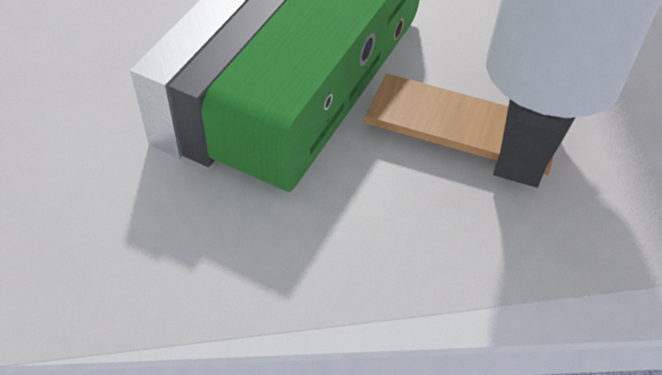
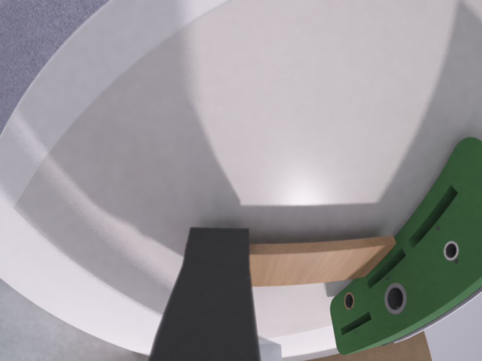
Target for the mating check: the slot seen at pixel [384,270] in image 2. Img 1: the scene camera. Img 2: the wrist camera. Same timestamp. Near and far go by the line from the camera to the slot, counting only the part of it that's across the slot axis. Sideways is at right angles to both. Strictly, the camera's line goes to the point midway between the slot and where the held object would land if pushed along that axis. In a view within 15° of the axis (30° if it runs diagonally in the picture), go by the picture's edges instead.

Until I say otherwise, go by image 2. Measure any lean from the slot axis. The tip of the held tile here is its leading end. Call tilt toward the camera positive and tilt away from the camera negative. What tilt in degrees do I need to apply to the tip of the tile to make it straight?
-7°

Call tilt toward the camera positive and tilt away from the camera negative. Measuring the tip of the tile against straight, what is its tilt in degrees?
+7°

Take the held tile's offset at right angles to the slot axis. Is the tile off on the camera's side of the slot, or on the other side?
the camera's side

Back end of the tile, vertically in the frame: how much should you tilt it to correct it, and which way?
4°, up

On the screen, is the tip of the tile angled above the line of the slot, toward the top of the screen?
Yes

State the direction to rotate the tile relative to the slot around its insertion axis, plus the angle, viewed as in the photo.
counterclockwise, 4°

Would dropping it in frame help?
Yes

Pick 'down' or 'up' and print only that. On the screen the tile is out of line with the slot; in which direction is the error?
up
